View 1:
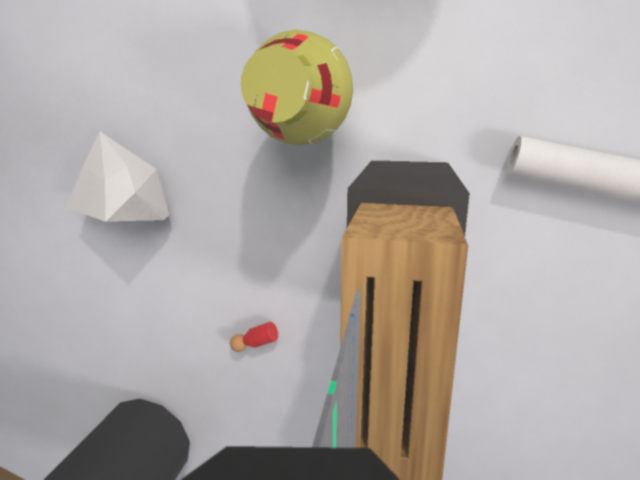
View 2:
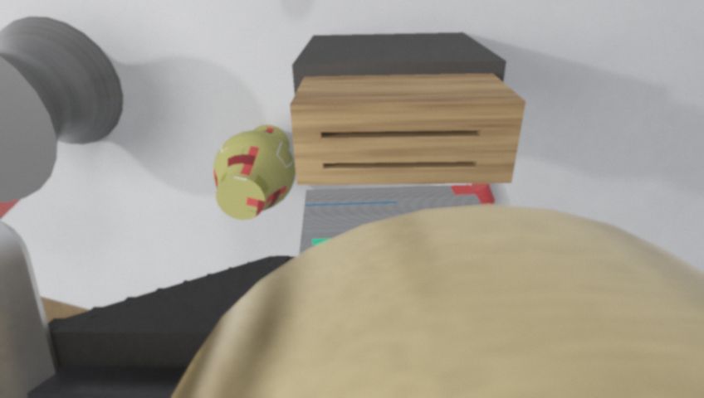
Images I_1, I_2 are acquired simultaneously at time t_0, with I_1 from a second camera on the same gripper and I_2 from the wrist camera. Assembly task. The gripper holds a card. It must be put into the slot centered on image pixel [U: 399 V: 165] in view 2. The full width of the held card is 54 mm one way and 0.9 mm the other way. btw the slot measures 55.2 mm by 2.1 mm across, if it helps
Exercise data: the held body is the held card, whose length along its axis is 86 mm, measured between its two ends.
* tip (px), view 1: (355, 391)
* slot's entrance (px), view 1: (366, 370)
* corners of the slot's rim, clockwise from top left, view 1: (366, 278), (374, 278), (367, 451), (360, 450)
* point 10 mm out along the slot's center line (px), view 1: (362, 394)
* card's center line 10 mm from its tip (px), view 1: (349, 423)
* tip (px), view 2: (388, 188)
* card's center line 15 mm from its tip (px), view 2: (393, 211)
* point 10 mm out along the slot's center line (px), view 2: (401, 177)
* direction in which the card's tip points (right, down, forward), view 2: [-0.04, -0.48, 0.88]
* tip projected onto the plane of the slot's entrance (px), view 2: (385, 168)
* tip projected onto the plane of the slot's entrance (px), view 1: (363, 354)

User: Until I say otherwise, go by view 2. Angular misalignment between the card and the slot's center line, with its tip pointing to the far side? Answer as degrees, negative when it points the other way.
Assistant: -1

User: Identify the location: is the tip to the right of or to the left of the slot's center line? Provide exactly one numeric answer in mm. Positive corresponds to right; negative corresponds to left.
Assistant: -5
